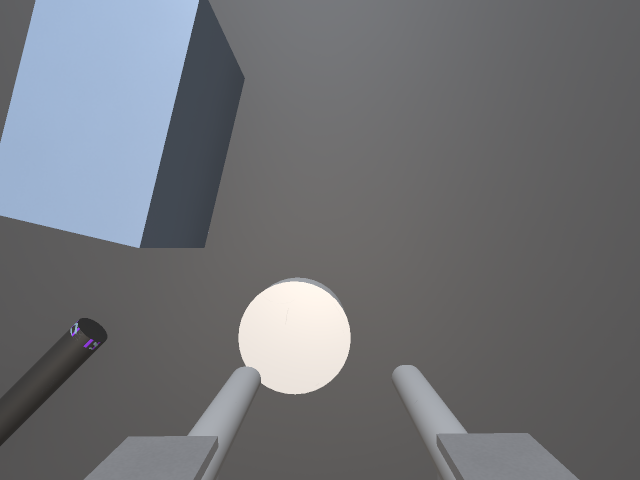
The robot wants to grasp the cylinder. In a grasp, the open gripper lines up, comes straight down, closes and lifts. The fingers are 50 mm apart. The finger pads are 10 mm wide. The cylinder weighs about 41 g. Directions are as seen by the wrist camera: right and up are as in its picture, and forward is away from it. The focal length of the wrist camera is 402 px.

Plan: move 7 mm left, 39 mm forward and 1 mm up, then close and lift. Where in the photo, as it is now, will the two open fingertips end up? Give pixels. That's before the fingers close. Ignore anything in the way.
[258, 350] and [361, 349]

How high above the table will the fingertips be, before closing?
9 mm

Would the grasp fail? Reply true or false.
true

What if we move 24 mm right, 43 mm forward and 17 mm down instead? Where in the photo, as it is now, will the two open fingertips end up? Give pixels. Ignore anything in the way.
[322, 382] and [423, 381]

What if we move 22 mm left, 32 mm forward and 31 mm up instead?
[223, 288] and [331, 286]

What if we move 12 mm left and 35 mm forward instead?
[247, 353] and [353, 352]

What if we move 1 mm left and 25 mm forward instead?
[267, 360] and [379, 359]
